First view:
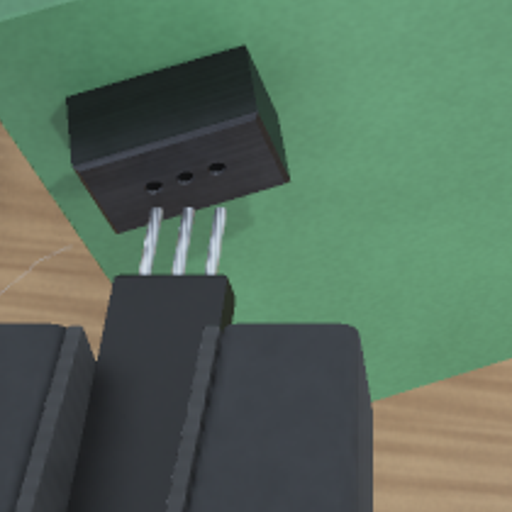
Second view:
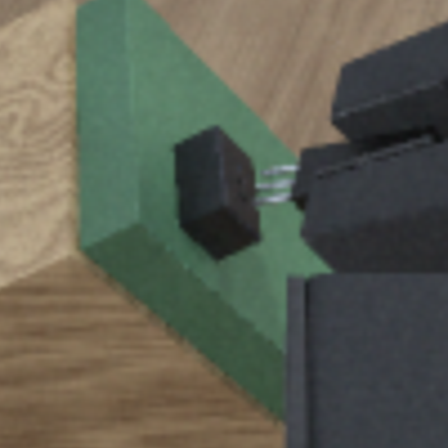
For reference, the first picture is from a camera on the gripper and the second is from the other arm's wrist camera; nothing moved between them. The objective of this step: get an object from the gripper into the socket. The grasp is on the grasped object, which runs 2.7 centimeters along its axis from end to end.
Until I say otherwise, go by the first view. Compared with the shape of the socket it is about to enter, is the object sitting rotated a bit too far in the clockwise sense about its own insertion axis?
Yes

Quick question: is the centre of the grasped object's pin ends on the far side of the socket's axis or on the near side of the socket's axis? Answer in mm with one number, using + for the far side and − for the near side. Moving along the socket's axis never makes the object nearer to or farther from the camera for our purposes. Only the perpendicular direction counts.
2.2

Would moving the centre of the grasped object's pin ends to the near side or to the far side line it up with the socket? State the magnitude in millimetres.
2.2 mm to the near side

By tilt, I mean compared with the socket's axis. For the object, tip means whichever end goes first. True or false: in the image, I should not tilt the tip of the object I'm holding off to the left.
False

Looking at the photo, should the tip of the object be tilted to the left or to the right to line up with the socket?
To the left.

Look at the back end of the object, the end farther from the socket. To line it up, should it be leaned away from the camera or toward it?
Toward it

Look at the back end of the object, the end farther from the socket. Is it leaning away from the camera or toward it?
Away
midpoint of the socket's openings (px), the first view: (185, 178)
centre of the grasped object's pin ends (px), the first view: (189, 210)
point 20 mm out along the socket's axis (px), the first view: (216, 396)
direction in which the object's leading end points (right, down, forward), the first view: [0.00, -0.80, 0.59]
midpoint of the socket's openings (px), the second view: (240, 181)
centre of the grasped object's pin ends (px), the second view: (258, 188)
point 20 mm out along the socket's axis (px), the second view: (366, 122)
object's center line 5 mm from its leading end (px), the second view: (290, 182)
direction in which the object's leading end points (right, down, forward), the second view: [-0.86, 0.20, 0.47]
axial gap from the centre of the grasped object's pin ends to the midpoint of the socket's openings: 1.6 mm
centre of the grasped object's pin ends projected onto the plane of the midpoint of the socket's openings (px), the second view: (249, 192)
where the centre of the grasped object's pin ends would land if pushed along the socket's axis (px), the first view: (186, 195)
